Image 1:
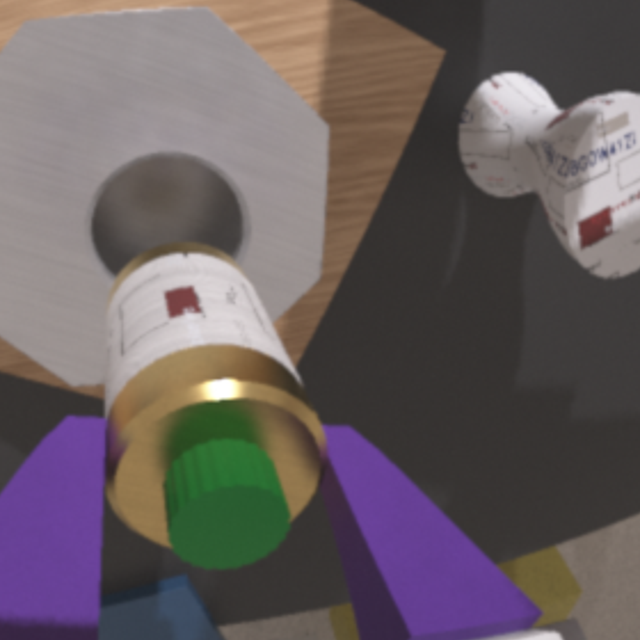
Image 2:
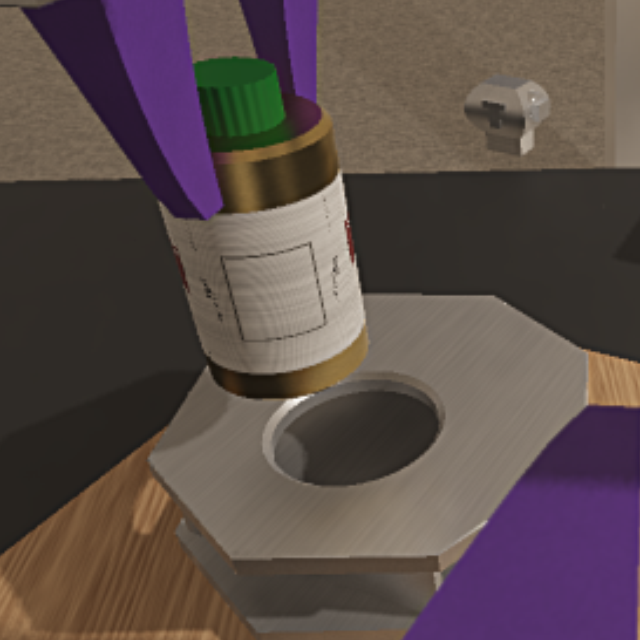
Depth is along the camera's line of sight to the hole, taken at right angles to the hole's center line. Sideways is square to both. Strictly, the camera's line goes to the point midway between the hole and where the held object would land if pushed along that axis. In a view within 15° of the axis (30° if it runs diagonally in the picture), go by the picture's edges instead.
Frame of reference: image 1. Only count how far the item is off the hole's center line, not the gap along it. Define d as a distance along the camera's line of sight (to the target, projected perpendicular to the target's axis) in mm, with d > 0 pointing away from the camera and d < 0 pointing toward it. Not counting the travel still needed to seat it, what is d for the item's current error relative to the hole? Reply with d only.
13.9
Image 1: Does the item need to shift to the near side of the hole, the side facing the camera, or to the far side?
near
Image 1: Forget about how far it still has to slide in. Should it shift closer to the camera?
Yes
